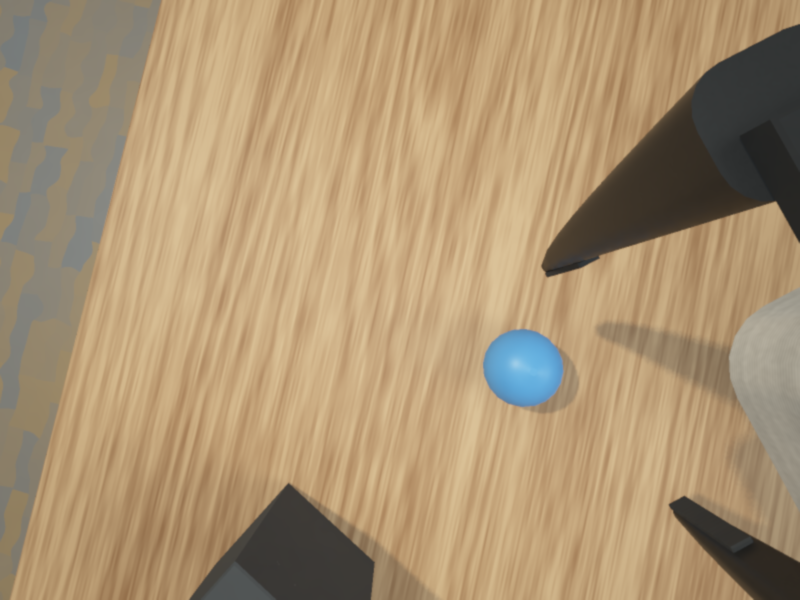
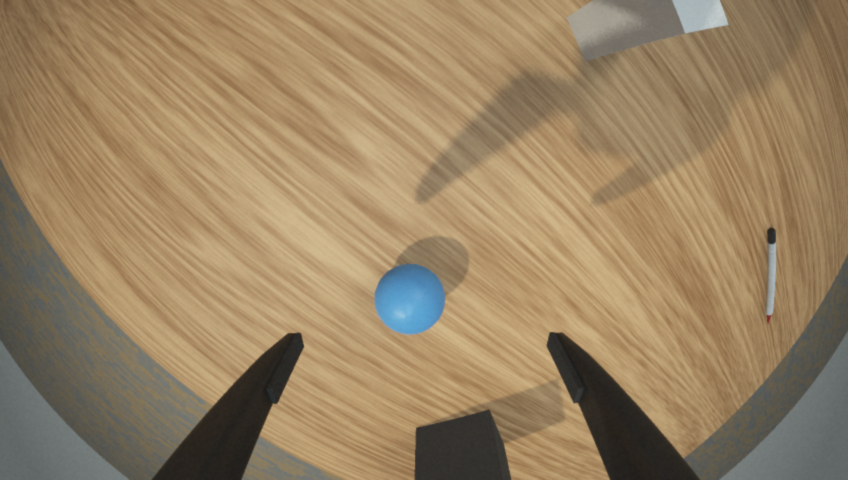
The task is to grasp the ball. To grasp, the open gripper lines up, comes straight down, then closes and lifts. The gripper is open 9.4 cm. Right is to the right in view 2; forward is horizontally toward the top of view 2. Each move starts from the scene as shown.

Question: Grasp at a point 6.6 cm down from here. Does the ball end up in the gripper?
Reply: No

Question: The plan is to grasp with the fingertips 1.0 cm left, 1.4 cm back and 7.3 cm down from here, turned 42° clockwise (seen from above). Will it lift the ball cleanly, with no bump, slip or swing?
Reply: Yes.

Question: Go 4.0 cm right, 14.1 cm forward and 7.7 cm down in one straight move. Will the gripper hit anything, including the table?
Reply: Yes.

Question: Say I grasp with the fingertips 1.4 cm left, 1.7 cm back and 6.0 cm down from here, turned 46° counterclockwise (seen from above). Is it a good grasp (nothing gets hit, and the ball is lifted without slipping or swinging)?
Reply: Yes

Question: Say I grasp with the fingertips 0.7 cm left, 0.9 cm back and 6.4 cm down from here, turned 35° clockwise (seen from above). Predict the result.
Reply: It's held firmly, and lifts cleanly.
